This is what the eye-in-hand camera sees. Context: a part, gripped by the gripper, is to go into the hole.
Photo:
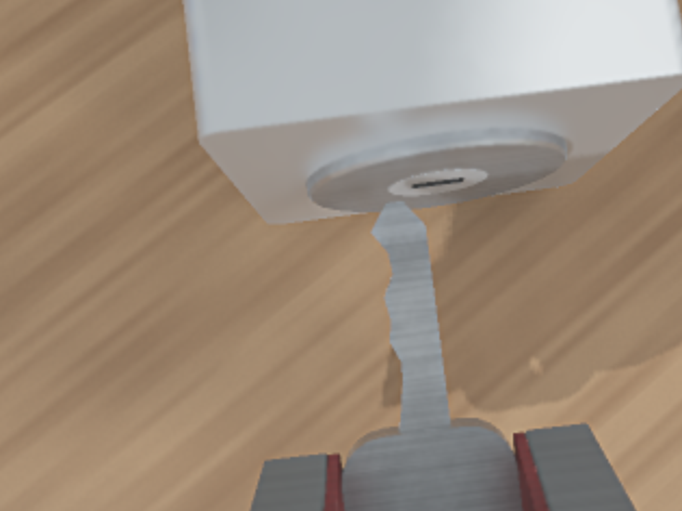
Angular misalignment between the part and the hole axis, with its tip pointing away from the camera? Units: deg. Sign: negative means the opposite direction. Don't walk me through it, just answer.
-12
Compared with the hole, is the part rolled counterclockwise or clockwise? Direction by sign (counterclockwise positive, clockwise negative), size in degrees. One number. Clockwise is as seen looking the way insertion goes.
3
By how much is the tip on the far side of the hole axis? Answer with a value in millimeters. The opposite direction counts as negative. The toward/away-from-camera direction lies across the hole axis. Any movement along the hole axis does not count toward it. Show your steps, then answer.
Tip at x=394, y=202, hole at x=438, y=182
Gap along the axis ≈ 3.0 mm
Pushed straight in, it lands at x=390, y=176
Its miss has a component of 13.4 px towards the camera
Scale that way ≈ 1.89 px/mm
Offset = 13.4 / 1.89 = 7.1 mm
So: -7.1
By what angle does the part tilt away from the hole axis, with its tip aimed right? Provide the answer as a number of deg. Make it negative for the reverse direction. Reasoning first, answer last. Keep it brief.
Tip at x=394, y=202
30 mm back along its center line: x=427, y=461
If it were straight, that would be at x=434, y=475
The difference has a component of 6.3 px left
At about 9.01 px/mm, that's 6.3 / 9.01 = 0.7 mm
Its tail end leans asin(0.7 / 30) = 1° that way, so its tip points right
So: 1
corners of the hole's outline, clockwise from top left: x=412, y=183, x=465, y=176, x=462, y=181, x=411, y=188
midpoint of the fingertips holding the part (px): x=431, y=489
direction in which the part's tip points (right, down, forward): [-0.13, -0.99, -0.07]
